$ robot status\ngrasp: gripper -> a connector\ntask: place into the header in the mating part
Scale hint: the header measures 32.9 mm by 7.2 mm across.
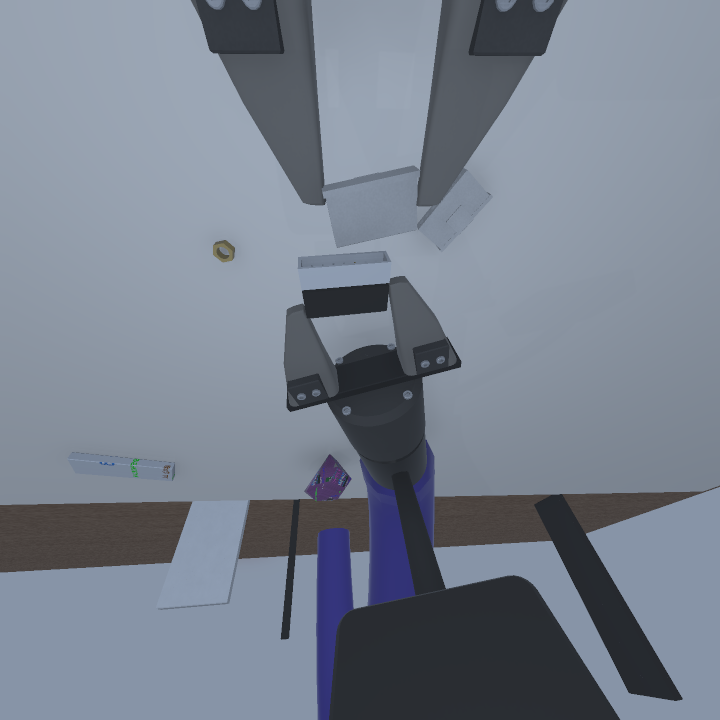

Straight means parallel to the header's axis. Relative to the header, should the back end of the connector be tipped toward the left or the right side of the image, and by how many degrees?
Toward the right side, 8.3 degrees

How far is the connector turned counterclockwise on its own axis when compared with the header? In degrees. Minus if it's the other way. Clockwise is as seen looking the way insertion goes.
+0.8

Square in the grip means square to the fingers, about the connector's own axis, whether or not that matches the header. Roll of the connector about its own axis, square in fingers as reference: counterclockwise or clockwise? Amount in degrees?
10.7° counterclockwise

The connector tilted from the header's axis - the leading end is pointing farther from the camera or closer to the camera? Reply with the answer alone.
Farther

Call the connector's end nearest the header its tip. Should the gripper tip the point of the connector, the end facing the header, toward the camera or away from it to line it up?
Toward the camera

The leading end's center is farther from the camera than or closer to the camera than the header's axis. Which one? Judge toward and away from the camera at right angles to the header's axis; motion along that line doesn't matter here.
Farther

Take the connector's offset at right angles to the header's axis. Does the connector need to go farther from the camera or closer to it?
Closer to the camera, by 11.0 mm.

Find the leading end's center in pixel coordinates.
(375, 235)

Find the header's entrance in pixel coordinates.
(344, 259)

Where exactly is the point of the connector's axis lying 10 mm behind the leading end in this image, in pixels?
(372, 209)

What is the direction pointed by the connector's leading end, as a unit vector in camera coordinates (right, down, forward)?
[0.14, 0.65, 0.74]

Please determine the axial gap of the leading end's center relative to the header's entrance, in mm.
4.5

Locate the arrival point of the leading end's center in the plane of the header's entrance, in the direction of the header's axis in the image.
(374, 246)

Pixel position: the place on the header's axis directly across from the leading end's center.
(343, 247)
